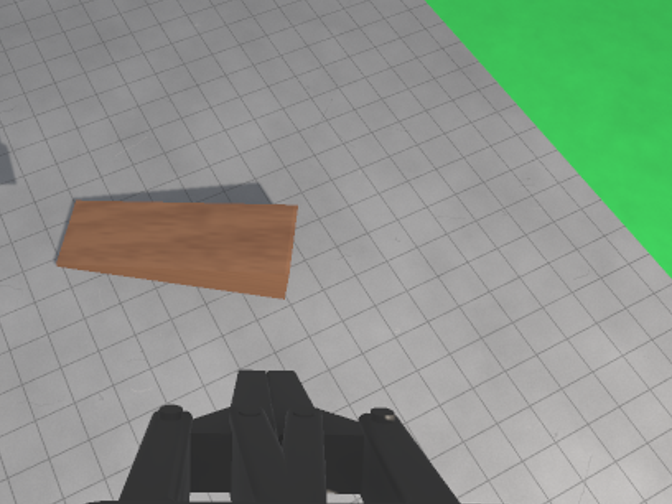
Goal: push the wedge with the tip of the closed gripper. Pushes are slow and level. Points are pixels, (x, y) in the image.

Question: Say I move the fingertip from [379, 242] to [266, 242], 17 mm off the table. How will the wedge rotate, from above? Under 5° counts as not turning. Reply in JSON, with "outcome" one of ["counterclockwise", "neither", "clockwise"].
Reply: {"outcome": "neither"}
